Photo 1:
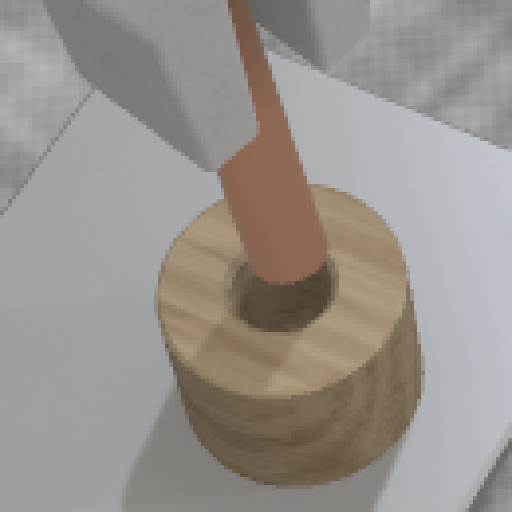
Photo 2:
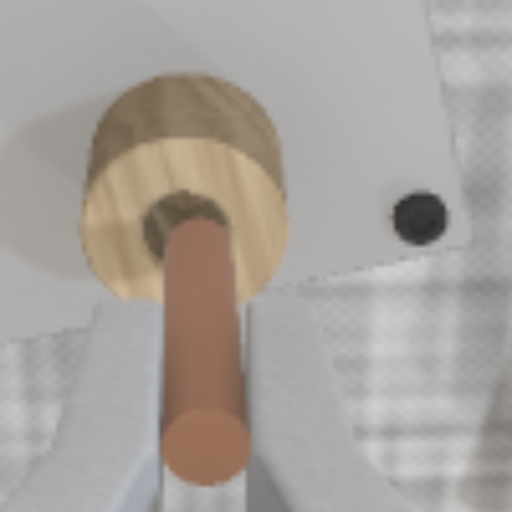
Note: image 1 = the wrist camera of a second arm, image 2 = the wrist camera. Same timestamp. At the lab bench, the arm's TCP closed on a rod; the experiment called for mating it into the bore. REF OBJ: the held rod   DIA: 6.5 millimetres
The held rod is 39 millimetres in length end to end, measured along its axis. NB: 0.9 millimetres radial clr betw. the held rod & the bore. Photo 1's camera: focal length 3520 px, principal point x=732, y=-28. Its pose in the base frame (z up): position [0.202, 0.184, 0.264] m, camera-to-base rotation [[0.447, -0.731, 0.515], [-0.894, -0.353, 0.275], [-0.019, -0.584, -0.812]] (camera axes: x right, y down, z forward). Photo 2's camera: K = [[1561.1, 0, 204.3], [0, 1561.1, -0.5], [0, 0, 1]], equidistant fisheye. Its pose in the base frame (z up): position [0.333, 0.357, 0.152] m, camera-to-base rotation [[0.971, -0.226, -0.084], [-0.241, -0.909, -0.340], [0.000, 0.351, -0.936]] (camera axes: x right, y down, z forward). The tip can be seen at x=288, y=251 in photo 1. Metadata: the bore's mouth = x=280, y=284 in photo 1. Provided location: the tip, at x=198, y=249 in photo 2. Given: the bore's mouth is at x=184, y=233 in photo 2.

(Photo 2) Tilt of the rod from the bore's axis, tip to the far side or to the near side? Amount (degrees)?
Far side, 8°

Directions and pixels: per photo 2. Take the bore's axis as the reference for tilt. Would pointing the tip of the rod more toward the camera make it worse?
No
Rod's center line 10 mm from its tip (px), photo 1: x=261, y=175
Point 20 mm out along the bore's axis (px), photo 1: x=248, y=151
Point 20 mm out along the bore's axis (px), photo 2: x=181, y=345
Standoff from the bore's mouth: 3.3 mm
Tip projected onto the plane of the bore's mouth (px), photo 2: x=199, y=233
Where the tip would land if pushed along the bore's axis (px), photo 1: x=293, y=273

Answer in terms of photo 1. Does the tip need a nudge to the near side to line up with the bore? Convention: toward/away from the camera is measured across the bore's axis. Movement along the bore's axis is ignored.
Yes

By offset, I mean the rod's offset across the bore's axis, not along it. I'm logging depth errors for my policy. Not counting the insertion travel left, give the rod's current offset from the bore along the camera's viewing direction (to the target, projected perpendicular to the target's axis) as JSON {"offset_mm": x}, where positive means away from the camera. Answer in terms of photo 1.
{"offset_mm": 0.8}
